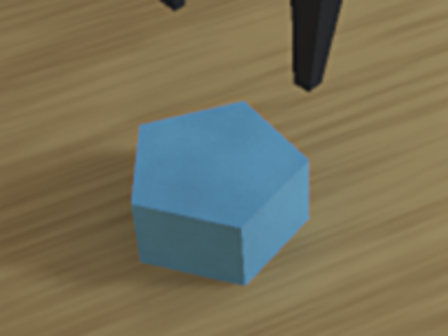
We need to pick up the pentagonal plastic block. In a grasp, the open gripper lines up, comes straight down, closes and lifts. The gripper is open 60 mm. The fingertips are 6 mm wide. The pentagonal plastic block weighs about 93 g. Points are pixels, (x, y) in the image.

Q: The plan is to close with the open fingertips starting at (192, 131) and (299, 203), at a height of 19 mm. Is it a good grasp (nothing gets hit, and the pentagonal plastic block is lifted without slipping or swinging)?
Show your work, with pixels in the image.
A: Way in: clear.
The fingers overlap it by 14 mm from their tips.
Width at the pads: 53 mm
Once gripped, the pads press on it about 20° from head-on.
Weight: about 93 g
Center of mass: (215, 191), 16 mm horizontally from the middle of where it's gripped
The pads can hold that.
Answer: Yes.
